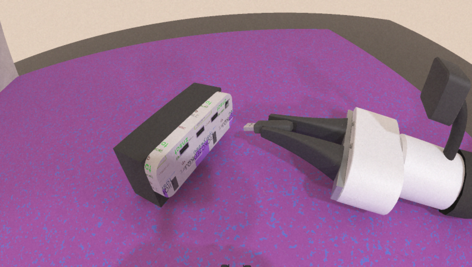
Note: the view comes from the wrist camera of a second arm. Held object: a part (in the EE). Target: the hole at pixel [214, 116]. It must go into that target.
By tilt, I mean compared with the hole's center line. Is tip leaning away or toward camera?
away

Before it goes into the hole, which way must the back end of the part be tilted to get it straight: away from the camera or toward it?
The back end must be tilted 5.1° away from the camera.

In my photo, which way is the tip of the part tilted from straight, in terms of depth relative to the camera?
Away from the camera

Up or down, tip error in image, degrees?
Down 14.0°

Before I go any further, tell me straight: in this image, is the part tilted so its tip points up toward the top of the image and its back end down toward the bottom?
No

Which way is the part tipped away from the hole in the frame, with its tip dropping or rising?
dropping

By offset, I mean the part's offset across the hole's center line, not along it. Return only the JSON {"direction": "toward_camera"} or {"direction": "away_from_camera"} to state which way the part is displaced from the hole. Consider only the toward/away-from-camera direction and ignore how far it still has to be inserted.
{"direction": "away_from_camera"}
